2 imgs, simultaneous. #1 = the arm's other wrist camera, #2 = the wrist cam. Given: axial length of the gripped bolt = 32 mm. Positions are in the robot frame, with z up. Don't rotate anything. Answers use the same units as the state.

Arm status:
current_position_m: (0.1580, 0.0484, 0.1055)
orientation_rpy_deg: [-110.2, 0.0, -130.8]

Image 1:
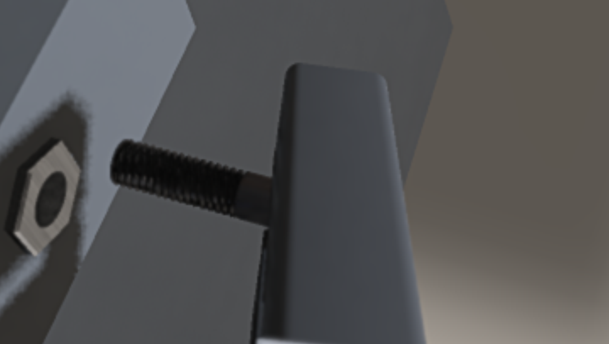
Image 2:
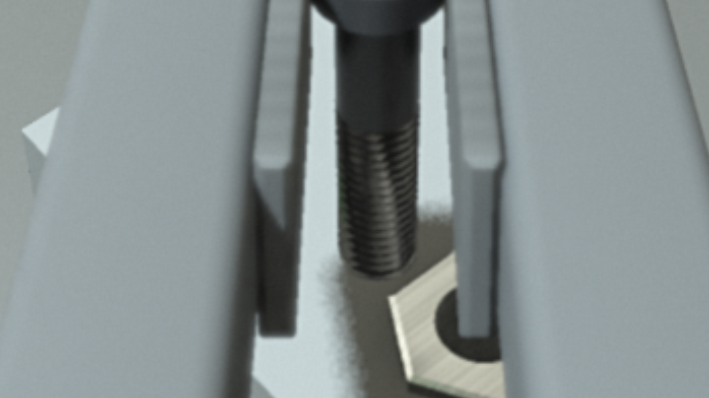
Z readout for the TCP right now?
0.1055
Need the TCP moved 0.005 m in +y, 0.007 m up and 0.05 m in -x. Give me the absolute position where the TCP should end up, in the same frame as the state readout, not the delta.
(0.1080, 0.0534, 0.1125)
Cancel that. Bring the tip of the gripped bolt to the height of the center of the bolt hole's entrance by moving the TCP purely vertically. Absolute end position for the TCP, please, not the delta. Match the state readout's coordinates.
(0.1580, 0.0484, 0.0962)
